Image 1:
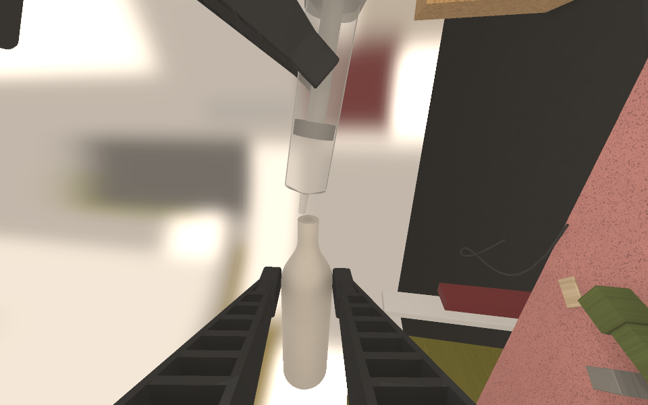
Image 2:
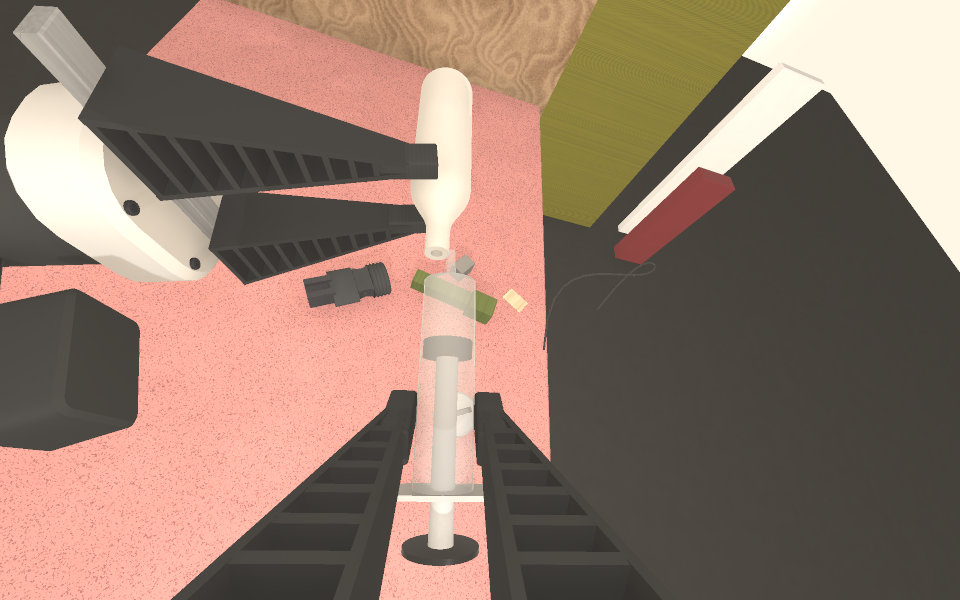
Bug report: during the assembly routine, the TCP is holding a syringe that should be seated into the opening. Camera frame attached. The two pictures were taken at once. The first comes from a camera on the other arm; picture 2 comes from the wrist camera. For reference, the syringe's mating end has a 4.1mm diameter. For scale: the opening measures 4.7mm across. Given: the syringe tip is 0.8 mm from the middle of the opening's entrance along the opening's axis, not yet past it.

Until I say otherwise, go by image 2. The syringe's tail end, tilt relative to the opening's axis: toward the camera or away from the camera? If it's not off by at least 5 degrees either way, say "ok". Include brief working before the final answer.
If it were straight, the syringe would be seen about 56° from end-on
It's seen about 63° from end-on
Its tail end leans 63 - 56 = 7° away from the camera, so its tip points toward the camera
Answer: away
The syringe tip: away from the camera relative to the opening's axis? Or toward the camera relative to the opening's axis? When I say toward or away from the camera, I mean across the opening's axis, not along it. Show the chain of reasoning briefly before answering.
Image 2: tip at [451, 251], opening at [436, 253]
Image 1: tip at [301, 212], opening at [308, 219]
Let g be the gap along the axis, d the offset away from image 2's camera, and s the offset to the right in image 2
s ≈ 5.7 mm
In image 2 it looks -1.3 mm out along the axis: 0.83 g + 0.55 d - 0.01 s = -1.3
In image 1 it looks -3.2 mm across the axis (right is positive): 1.0 d + 0.02 s = -3.2
Solving: g = 0.7 mm, d = -3.3 mm
Answer: toward
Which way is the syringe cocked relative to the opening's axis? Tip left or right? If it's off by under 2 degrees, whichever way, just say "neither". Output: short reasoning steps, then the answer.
Tip at [451, 251]
50 mm back along its center line: [446, 382]
If it were straight, that would be at [445, 379]
The difference has a component of 1.3 px right
At about 3.0 px/mm, that's 1.3 / 3.0 = 0.4 mm
Its tail end leans asin(0.4 / 50) = 0° that way
Answer: neither
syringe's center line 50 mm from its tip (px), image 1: [318, 100]
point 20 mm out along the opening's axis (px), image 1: [309, 176]
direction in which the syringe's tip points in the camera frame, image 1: [-0.16, 0.92, 0.35]
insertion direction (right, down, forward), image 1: [-0.03, 0.93, 0.36]
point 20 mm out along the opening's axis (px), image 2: [433, 298]
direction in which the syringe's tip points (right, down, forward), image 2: [0.02, -0.95, 0.32]
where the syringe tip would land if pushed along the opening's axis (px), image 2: [451, 249]
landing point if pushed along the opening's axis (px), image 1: [301, 214]
